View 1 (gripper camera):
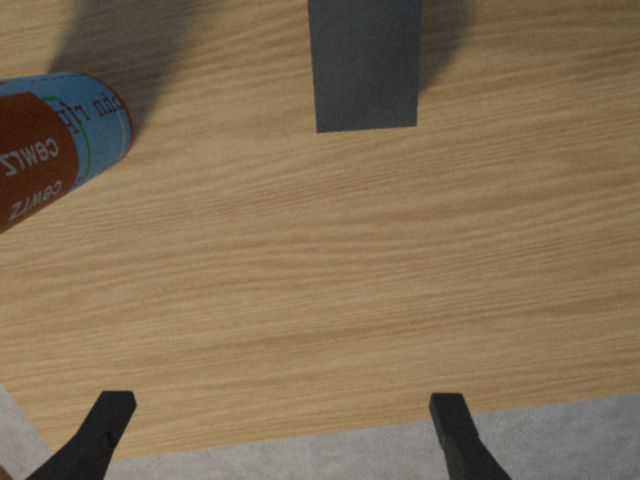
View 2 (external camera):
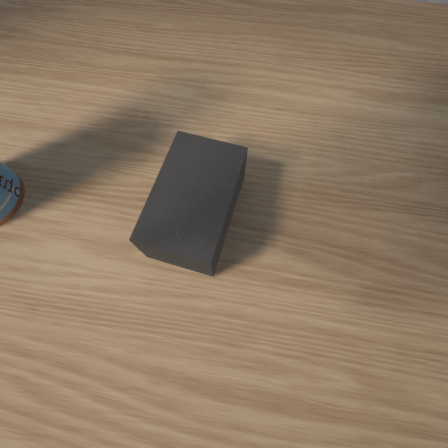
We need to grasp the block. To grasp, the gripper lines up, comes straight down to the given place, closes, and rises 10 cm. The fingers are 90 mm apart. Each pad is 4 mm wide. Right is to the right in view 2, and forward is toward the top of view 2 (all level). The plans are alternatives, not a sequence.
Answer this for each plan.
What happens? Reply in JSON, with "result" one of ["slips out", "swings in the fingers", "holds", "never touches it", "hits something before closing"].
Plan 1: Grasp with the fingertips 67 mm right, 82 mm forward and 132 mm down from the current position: {"result": "holds"}
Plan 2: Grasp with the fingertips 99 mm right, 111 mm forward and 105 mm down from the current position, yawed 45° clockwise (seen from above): {"result": "slips out"}
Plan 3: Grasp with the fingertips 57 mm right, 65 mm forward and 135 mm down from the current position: {"result": "holds"}
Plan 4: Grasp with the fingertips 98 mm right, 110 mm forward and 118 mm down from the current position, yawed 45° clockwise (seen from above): {"result": "slips out"}
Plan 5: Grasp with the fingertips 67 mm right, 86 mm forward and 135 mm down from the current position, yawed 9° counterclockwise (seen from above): {"result": "holds"}
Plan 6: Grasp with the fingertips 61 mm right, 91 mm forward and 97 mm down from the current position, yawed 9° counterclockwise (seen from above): {"result": "never touches it"}
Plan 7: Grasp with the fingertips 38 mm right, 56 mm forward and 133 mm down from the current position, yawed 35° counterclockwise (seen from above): {"result": "hits something before closing"}
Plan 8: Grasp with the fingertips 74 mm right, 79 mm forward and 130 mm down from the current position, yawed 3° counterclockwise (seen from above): {"result": "holds"}
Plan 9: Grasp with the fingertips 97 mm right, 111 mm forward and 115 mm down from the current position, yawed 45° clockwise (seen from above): {"result": "slips out"}
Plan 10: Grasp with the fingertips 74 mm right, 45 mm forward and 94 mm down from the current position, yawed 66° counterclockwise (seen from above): {"result": "never touches it"}
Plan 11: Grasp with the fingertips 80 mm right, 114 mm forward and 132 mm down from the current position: {"result": "holds"}
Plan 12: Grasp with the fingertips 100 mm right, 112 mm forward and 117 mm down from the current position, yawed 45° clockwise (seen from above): {"result": "slips out"}
